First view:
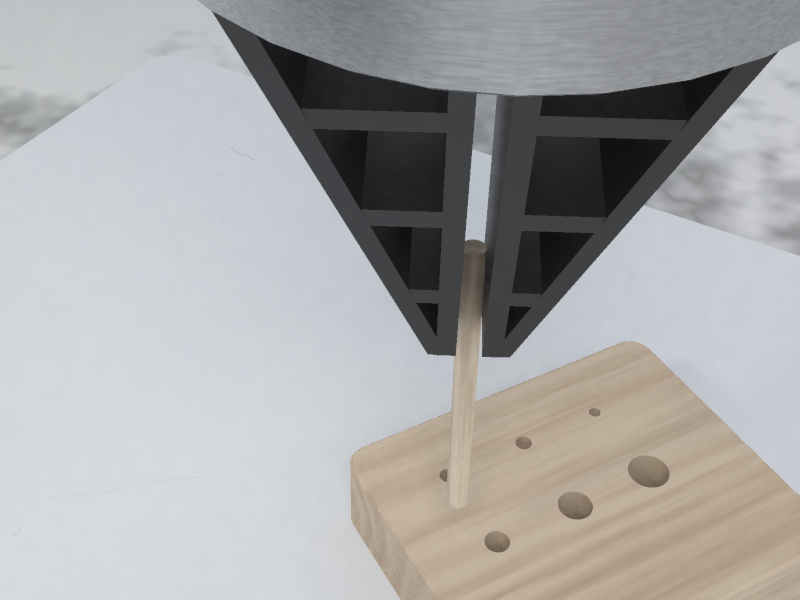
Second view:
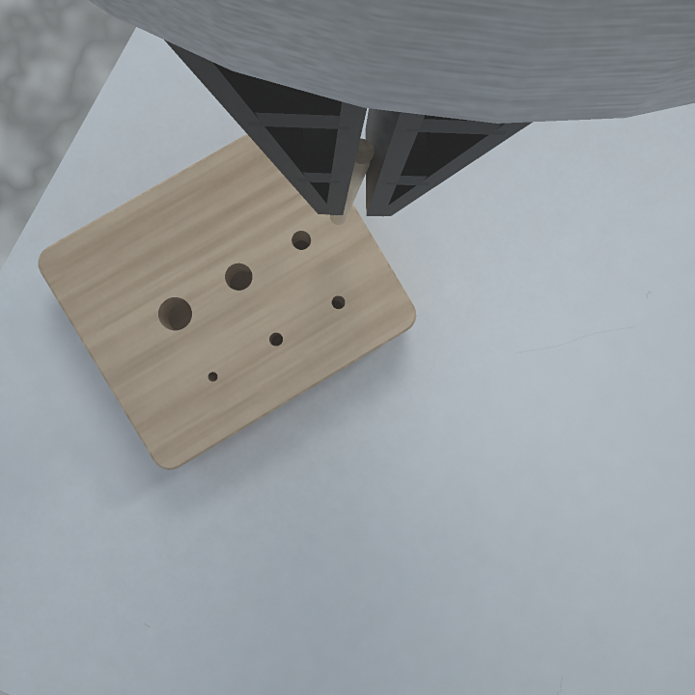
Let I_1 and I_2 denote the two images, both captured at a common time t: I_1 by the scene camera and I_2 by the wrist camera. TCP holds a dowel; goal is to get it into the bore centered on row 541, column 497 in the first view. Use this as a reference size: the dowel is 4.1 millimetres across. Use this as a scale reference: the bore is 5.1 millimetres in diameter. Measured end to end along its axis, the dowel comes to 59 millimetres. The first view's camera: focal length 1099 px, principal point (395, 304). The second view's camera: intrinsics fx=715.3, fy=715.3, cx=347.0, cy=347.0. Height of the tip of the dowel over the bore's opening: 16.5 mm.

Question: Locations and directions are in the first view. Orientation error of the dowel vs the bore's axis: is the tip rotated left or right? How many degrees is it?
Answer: right, 1°

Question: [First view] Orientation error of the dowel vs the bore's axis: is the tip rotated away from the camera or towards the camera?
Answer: towards

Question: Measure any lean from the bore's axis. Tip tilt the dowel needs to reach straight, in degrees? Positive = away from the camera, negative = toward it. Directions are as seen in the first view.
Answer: +2°

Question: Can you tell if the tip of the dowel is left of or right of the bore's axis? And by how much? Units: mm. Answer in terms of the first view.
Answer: left, 8.5 mm

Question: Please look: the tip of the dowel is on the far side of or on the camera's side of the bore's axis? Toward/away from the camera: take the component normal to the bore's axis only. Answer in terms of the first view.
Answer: camera's side

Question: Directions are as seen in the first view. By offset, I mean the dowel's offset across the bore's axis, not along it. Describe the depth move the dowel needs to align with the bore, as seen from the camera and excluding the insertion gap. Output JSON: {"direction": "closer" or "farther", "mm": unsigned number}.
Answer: {"direction": "farther", "mm": 3.8}
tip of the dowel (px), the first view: (457, 499)
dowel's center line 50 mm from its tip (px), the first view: (470, 292)
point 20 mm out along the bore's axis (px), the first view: (505, 477)
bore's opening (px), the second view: (301, 240)
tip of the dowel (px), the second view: (338, 216)
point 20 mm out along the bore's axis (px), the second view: (301, 225)
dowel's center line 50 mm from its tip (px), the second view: (356, 165)
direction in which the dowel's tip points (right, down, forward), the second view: [-0.08, -0.01, 1.00]
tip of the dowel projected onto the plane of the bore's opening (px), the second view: (335, 229)
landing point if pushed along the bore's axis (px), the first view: (452, 552)
